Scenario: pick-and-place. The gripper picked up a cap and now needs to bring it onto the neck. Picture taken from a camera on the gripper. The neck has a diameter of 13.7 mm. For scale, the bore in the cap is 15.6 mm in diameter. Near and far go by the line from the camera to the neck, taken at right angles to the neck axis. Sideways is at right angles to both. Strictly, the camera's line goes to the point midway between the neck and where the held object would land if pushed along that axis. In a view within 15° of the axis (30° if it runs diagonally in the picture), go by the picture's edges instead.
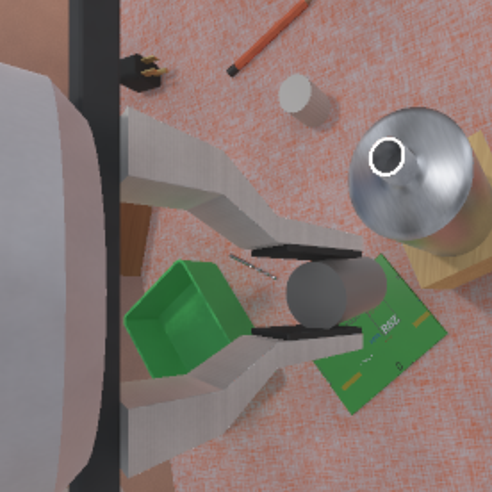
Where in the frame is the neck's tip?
(386,156)

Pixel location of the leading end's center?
(361,283)

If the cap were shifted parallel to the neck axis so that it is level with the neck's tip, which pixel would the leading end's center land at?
(366,283)

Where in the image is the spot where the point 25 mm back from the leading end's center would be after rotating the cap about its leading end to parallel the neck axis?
(322,281)

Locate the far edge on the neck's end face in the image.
(369,150)

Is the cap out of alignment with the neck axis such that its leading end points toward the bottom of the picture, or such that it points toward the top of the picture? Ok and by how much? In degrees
up, 7 deg

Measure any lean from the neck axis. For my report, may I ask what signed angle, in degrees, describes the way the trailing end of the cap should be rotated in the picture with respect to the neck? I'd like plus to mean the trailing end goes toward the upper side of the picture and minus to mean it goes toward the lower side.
+7°

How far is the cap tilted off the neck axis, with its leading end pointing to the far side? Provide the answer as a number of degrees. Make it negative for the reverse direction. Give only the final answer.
+4

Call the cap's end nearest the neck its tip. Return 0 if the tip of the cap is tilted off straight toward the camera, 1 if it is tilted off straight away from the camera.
1
